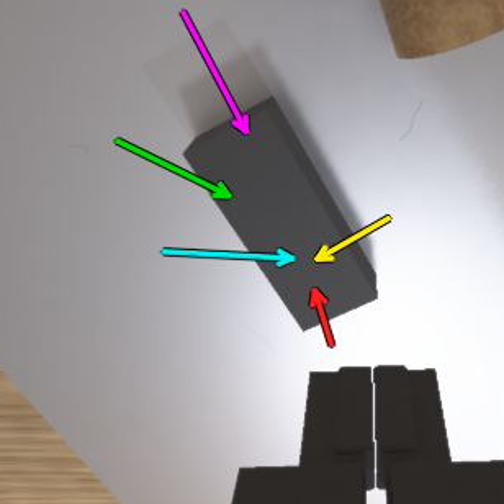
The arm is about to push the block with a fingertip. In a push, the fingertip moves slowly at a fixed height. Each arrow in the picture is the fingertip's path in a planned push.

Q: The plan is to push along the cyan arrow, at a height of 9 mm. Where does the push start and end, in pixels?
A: From [164, 251] to [292, 258]

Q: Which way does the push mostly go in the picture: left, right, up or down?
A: right

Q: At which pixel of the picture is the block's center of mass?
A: [288, 220]

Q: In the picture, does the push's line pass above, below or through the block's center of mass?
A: Below it

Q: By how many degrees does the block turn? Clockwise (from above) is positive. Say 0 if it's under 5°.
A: -30
